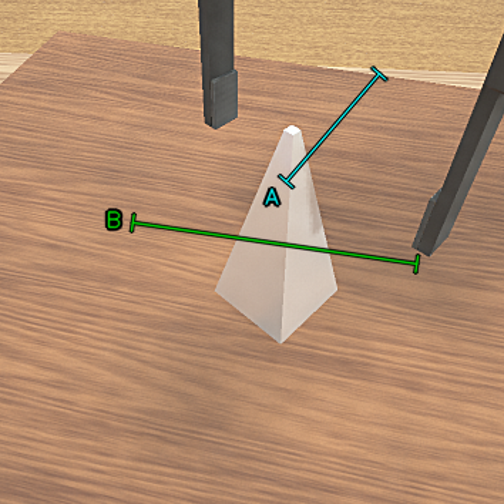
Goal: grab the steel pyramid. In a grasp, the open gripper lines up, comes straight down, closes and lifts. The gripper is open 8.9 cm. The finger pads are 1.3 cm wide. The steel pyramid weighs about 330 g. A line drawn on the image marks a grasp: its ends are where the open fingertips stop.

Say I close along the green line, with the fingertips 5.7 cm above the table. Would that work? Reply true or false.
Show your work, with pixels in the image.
Open fingertips: [132, 222] and [416, 263]
Way in: clear.
Between the pads: nothing. They close 1.0 cm to the side of it.
Answer: false
